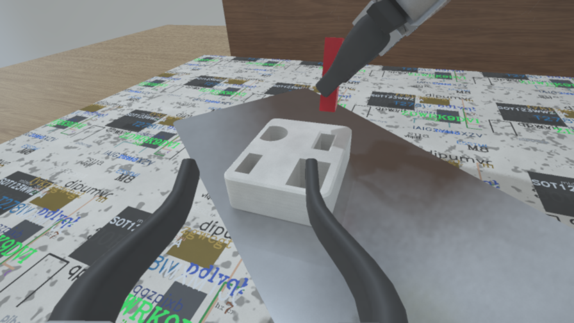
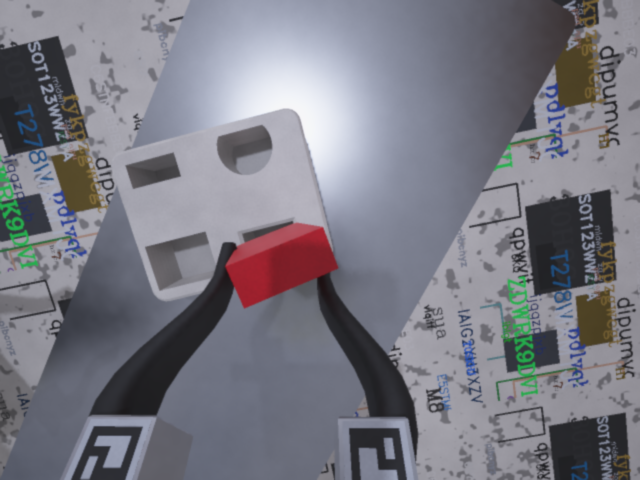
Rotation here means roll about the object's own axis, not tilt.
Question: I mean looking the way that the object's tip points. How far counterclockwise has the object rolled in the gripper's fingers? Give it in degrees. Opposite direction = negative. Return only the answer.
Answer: 21
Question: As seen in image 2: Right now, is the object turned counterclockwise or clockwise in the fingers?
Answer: counterclockwise
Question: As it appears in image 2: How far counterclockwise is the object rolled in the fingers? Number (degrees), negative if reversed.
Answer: 21
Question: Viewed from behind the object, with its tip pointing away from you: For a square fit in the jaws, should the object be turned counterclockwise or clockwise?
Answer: clockwise
